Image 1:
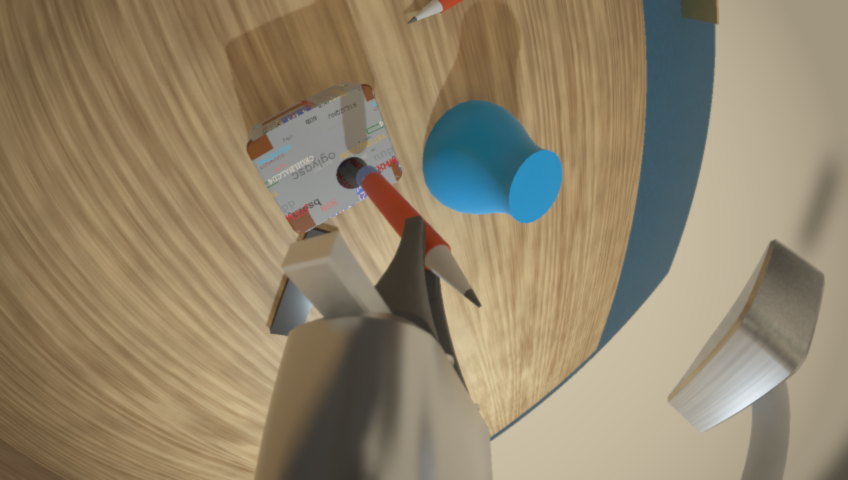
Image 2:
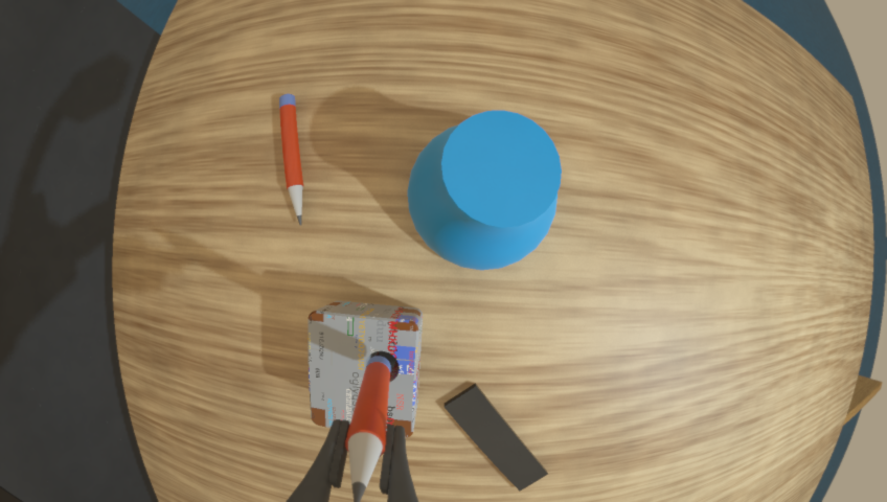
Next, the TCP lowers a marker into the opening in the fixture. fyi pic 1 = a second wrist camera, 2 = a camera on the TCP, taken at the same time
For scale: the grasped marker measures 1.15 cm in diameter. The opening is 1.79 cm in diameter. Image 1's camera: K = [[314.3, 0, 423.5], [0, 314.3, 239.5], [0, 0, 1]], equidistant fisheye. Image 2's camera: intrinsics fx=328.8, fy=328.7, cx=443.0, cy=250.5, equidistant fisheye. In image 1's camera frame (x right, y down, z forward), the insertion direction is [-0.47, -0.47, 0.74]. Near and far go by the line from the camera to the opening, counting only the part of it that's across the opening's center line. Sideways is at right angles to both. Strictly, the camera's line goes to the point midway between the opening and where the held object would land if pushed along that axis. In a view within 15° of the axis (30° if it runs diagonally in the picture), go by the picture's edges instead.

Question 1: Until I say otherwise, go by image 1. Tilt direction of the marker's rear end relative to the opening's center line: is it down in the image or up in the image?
Down
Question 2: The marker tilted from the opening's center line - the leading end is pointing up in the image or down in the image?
Up
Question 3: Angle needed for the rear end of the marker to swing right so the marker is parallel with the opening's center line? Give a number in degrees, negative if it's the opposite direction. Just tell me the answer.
-1
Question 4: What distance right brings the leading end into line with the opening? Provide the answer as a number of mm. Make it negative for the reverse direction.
-4.1
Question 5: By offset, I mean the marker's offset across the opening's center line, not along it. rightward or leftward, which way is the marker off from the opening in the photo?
rightward
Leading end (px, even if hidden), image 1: [366, 175]
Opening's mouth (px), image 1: [352, 173]
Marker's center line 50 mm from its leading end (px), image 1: [413, 229]
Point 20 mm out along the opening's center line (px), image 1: [364, 185]
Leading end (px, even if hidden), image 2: [378, 366]
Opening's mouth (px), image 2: [382, 367]
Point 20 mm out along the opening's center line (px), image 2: [374, 381]
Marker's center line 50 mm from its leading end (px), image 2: [369, 417]
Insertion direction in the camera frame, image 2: [-0.01, 0.01, 1.00]
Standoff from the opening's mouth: 10.5 mm
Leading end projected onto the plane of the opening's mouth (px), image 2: [382, 359]
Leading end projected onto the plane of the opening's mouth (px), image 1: [359, 169]
